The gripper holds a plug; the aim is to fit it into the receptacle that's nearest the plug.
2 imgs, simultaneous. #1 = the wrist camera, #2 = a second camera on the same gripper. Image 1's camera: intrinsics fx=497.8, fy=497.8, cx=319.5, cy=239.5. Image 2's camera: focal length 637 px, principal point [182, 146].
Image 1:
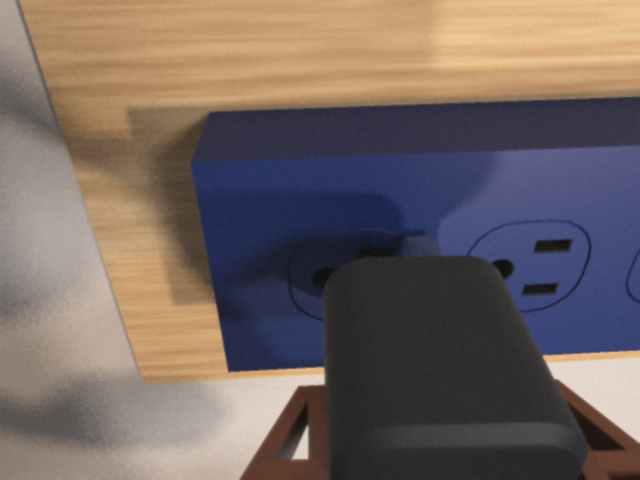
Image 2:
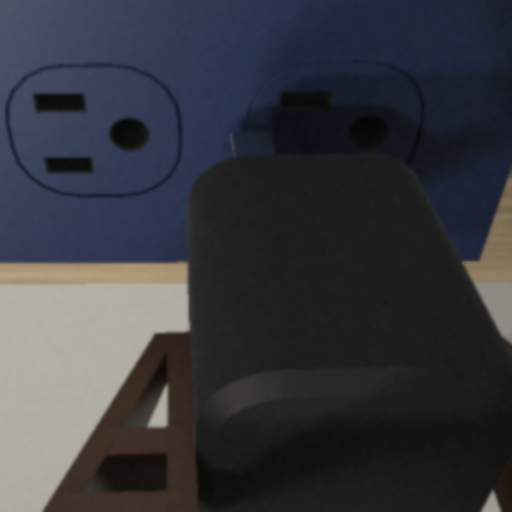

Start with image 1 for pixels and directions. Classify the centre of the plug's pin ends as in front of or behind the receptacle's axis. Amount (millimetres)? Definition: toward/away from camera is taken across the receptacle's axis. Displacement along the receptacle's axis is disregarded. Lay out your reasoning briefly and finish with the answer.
Image 1: leading end at [393, 262], receptacle at [352, 277]
Image 2: leading end at [278, 164], receptacle at [332, 133]
Let g be the gap along the axis, d the offset away from image 1's camera, and s the offset to the right in image 1
s ≈ 9.9 mm
In image 1 it looks -1.8 mm out along the axis: 0.63 g + 0.77 d - 0.05 s = -1.8
In image 2 it looks 2.3 mm out along the axis: 0.58 g - 0.8 d - 0.12 s = 2.3
Solving: g = 1.7 mm, d = -3.1 mm
Final answer: in front, 3.1 mm
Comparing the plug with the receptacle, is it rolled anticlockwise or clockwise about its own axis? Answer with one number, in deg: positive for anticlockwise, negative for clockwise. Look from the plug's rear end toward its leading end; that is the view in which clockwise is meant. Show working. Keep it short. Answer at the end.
Across its leading end, its midline runs from [356, 263] to [430, 261]
Matched to the receptacle, that would run from [356, 263] to [430, 261]
So it's rolled about 0°
Final answer: 0
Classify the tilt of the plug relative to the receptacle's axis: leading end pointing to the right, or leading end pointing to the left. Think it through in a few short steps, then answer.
Leading end at [393, 262]
30 mm back along its center line: [419, 367]
If it were straight, that would be at [424, 367]
The difference has a component of 5.6 px to the left
At about 5.89 px/mm, that's 5.6 / 5.89 = 1.0 mm
Its rear end leans asin(1.0 / 30) = 2° that way, so its leading end points to the right
Final answer: right
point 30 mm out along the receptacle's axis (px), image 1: [369, 382]
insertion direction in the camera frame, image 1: [-0.05, -0.56, 0.83]
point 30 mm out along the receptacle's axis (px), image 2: [375, 261]
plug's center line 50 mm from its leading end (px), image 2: [346, 442]
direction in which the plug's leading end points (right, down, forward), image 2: [-0.02, -0.57, 0.82]
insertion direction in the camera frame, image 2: [0.01, -0.57, 0.82]
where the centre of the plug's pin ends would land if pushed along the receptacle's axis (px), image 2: [277, 158]
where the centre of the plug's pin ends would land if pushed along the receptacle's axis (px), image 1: [392, 257]
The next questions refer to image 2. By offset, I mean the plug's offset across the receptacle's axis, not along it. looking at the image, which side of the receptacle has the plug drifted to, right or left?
left
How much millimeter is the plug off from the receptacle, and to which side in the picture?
10.1 mm to the left
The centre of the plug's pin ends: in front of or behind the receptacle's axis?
behind
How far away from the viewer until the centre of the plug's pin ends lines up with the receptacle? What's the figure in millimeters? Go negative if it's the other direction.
-2.4
